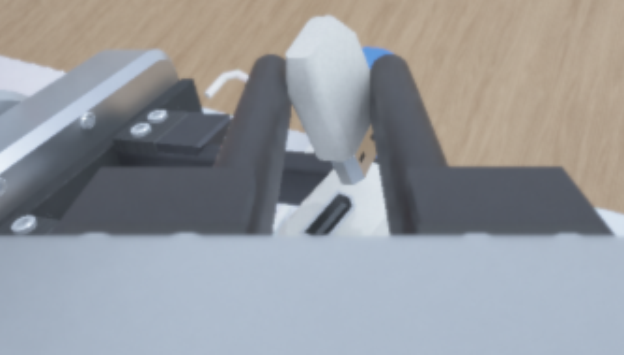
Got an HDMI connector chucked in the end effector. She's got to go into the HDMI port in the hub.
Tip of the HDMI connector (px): (364, 160)
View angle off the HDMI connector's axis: 49°
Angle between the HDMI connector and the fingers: 71°
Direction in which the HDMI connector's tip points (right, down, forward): [0.34, 0.80, 0.49]
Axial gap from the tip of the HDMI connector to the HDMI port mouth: 14 mm
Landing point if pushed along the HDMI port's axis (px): (362, 212)
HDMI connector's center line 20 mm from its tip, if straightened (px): (367, 79)
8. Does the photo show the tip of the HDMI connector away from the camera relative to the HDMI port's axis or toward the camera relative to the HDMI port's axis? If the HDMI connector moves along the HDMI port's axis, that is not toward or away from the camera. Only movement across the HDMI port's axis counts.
Away
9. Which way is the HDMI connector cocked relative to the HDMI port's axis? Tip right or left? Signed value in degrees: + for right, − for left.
+20
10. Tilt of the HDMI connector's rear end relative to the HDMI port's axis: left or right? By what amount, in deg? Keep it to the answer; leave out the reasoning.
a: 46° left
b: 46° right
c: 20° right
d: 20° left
d
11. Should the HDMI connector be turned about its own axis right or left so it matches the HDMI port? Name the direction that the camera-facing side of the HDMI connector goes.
Left
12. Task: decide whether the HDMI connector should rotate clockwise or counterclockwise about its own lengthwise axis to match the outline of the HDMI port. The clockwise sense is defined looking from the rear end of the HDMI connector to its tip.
Clockwise
